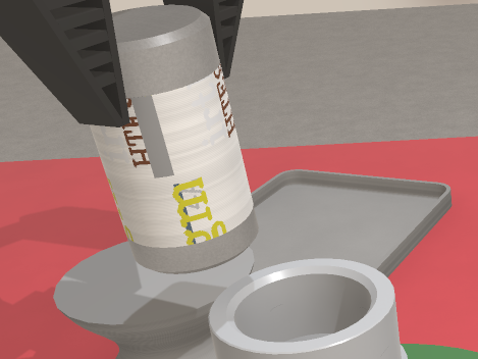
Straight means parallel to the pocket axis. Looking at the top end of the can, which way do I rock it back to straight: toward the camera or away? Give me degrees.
Away from the camera, 4°
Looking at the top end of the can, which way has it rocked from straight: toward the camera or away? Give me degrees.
Toward the camera, 4°
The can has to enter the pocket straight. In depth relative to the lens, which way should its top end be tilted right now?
Away from the lens
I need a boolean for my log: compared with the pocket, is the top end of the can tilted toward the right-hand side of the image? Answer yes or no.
no
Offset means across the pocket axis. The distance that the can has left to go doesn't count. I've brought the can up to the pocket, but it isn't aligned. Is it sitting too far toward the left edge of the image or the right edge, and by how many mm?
The left edge, 27.6 mm
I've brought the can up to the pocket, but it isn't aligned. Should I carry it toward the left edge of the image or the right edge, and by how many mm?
The right edge, 27.6 mm
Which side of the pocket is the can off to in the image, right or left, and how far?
Left, 27.6 mm
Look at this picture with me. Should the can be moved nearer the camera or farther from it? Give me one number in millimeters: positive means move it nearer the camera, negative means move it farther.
+23.0 mm
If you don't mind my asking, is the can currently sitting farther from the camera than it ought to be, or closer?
farther
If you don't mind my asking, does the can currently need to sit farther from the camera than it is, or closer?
closer
